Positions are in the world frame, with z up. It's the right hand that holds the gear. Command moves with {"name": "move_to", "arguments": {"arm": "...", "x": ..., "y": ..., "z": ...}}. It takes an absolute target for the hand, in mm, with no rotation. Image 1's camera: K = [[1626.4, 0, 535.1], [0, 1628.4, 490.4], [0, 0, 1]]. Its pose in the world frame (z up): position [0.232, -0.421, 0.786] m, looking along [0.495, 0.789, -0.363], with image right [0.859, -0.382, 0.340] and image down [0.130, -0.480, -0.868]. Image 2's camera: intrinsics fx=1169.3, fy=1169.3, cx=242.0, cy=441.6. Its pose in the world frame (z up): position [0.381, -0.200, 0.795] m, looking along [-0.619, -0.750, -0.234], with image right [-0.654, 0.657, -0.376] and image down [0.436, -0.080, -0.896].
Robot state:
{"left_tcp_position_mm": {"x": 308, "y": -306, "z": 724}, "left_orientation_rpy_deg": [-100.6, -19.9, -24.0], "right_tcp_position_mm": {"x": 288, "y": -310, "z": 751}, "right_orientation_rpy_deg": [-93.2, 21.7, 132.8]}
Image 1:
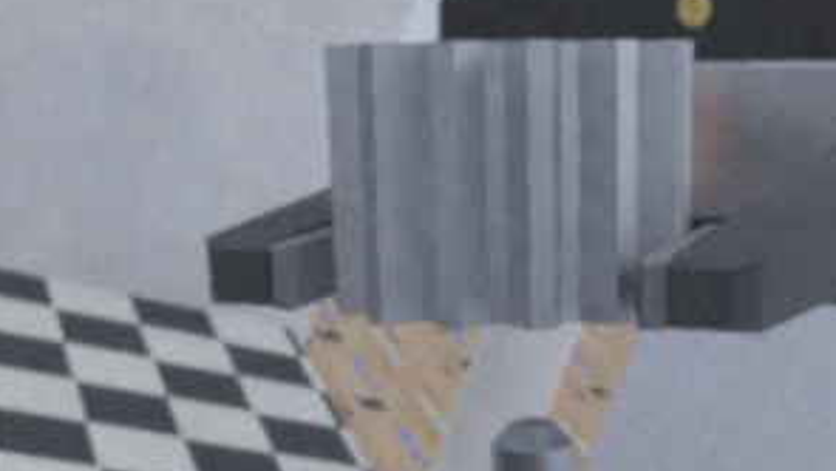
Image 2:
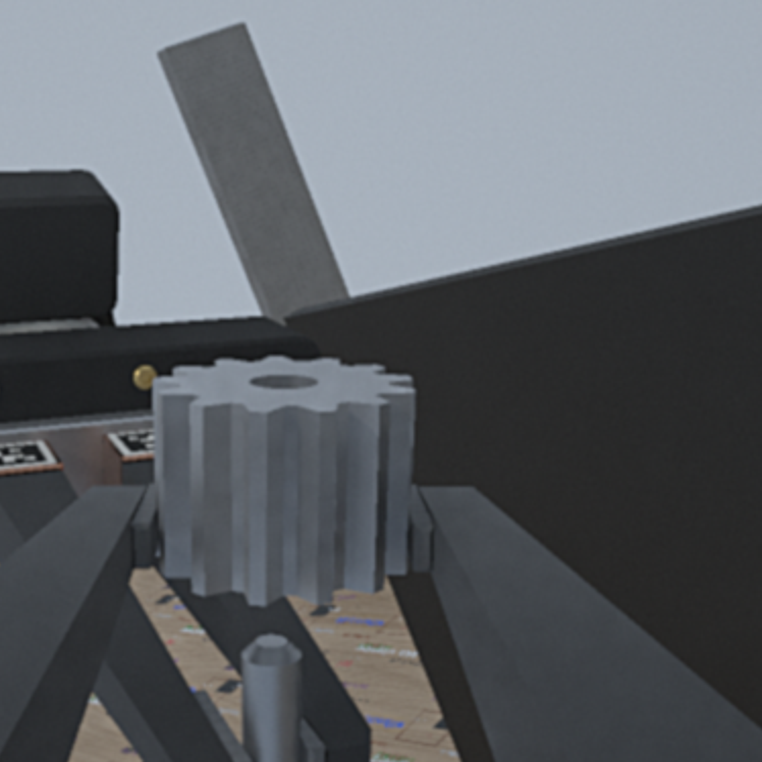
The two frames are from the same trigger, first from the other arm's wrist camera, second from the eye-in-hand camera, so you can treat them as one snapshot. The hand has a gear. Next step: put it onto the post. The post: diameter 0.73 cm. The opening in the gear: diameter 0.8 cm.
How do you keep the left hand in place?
{"name": "move_to", "arguments": {"arm": "left", "x": 308, "y": -306, "z": 724}}
